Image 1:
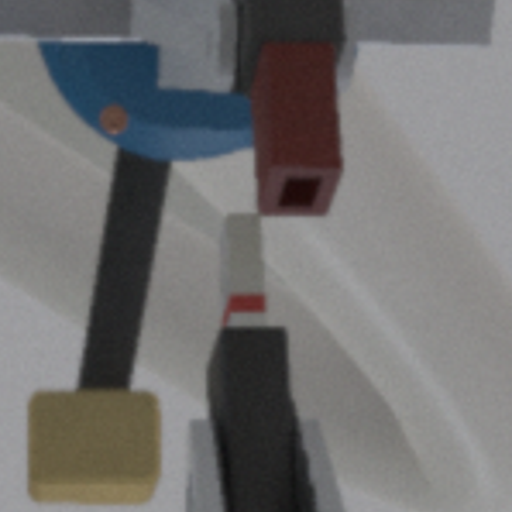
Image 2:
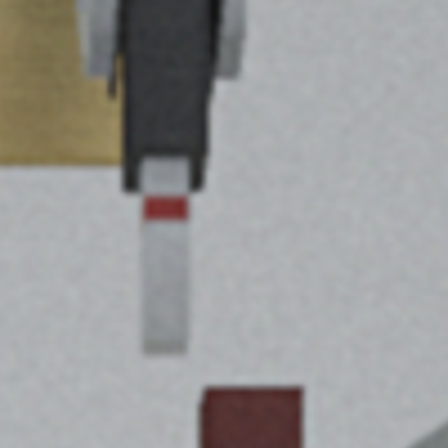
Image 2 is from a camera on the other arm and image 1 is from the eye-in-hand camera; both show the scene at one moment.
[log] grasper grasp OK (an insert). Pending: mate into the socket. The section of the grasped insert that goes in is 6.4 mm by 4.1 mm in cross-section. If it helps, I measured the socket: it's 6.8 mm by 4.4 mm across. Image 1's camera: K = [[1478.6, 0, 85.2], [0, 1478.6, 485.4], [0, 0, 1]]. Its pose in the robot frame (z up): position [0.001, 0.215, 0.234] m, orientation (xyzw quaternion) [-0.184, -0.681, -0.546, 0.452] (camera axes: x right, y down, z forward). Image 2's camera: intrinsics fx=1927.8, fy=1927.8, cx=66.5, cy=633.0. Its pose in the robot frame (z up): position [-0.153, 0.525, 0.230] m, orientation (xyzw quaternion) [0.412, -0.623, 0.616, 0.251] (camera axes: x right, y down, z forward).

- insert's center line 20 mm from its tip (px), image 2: (164, 130)
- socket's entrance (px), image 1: (299, 192)
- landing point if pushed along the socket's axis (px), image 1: (237, 193)
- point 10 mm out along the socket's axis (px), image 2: (247, 288)
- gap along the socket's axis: 4 mm
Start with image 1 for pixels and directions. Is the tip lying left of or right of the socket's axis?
left
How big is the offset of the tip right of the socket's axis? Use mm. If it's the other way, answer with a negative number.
-7
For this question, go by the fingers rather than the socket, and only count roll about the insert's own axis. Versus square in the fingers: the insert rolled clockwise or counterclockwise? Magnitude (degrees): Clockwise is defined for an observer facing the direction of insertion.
Hard to tell from this view: somewhere between 19.0 degrees clockwise and 10.0 degrees counterclockwise. I'd look again from closer, or from another side.
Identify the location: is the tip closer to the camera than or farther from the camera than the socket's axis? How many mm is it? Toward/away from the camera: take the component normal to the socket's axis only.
1 mm closer
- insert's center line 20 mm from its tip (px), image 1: (246, 380)
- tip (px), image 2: (165, 348)
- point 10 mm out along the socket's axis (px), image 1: (304, 267)
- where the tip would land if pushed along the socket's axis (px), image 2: (165, 398)
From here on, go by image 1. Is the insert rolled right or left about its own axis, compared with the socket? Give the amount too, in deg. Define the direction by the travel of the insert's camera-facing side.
Can't tell exactly from this view: probably between 7.0 degrees left and 22.0 degrees right. I'd look again from closer, or from another side.
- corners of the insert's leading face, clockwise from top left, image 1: (226, 211), (260, 212), (251, 240), (218, 239)
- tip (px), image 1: (239, 226)
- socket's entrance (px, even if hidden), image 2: (248, 398)
